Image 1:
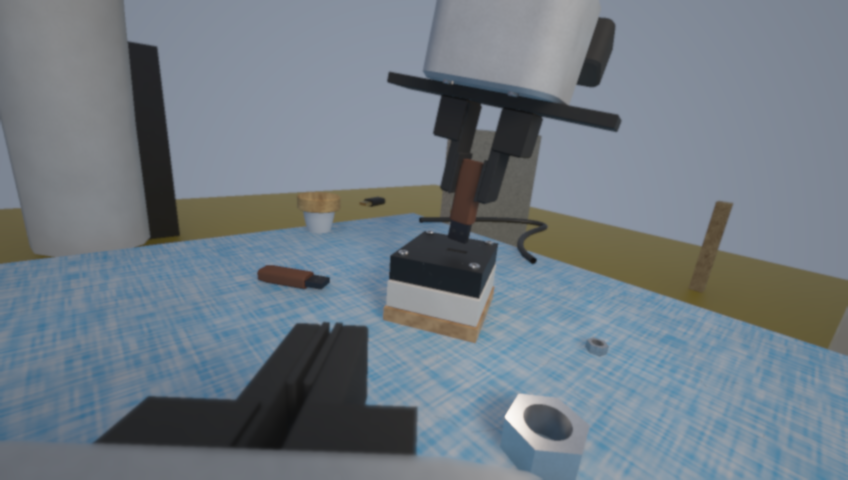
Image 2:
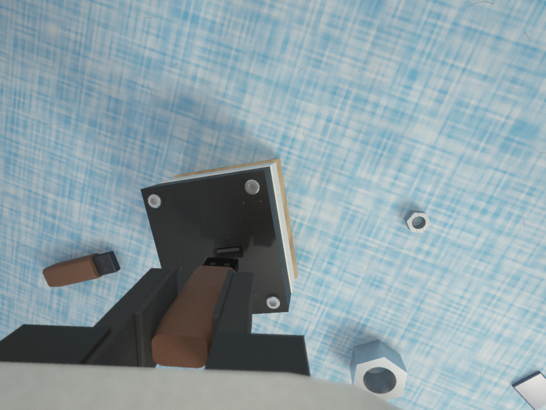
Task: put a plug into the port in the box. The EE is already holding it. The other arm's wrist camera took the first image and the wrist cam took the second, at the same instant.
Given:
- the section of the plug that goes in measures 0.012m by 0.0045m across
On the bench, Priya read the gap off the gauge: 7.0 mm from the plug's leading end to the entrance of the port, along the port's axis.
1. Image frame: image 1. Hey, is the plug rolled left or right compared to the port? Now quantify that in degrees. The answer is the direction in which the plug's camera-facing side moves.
Left, 12.0°
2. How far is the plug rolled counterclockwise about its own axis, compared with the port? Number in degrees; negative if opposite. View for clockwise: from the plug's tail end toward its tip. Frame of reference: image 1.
-12.0
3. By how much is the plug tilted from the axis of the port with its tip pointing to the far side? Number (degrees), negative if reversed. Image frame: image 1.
1.7
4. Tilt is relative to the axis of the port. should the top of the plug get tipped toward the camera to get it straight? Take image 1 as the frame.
no
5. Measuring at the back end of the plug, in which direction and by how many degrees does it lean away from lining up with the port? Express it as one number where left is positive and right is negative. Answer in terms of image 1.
-5.8°
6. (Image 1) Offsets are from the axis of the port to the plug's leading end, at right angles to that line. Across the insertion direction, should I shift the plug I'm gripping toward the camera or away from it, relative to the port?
I should shift it away from the camera.
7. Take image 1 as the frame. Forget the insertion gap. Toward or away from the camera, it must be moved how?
Away from the camera
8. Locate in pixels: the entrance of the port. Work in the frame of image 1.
(456, 250)
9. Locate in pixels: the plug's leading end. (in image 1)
(457, 240)
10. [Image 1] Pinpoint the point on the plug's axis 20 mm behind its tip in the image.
(464, 207)
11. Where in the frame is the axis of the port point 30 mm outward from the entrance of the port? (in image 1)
(462, 201)
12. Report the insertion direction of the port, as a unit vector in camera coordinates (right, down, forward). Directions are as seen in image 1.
[-0.08, 0.95, 0.29]
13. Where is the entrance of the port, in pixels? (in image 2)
(227, 253)
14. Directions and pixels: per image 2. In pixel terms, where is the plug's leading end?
(223, 263)
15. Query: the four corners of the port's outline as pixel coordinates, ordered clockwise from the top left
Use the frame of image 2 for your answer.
(211, 248), (241, 245), (243, 257), (214, 260)
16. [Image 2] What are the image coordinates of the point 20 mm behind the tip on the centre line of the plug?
(209, 290)
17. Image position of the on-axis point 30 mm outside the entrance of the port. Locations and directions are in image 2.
(198, 291)
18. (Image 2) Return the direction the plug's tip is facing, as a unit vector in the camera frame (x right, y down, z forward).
[0.04, -0.22, 0.97]
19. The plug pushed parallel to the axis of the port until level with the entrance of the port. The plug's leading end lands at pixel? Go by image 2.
(228, 255)
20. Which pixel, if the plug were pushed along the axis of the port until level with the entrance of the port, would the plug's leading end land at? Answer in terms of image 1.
(456, 251)
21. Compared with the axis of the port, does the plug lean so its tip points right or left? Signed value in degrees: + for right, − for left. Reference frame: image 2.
-6.0
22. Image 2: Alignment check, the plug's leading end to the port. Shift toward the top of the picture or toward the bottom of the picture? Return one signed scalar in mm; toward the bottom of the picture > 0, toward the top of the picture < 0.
-1
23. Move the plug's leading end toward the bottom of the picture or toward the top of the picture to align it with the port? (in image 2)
Up
